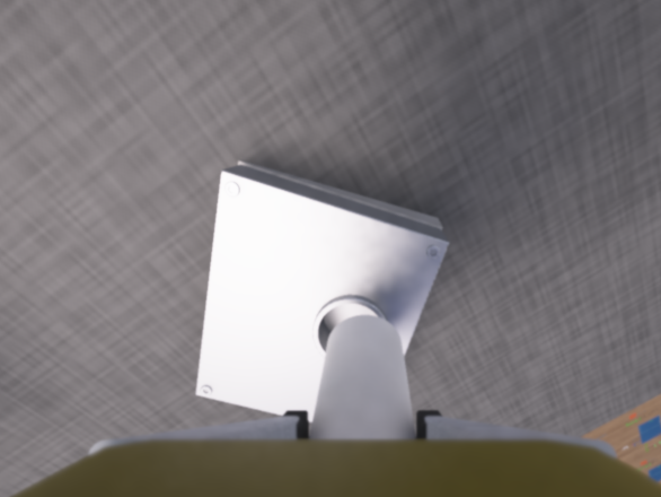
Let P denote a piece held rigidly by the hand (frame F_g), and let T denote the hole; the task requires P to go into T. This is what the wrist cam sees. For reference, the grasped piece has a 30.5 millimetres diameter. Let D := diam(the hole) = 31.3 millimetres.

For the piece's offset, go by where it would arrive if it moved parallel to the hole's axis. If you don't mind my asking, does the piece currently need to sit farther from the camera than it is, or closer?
farther
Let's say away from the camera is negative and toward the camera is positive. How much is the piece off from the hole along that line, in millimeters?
+6.8 mm
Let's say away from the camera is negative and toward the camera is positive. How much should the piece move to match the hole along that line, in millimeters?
-6.8 mm
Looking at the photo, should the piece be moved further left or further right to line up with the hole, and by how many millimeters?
Further left, 6.4 mm
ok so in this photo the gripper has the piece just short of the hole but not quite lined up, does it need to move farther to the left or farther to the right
farther to the left
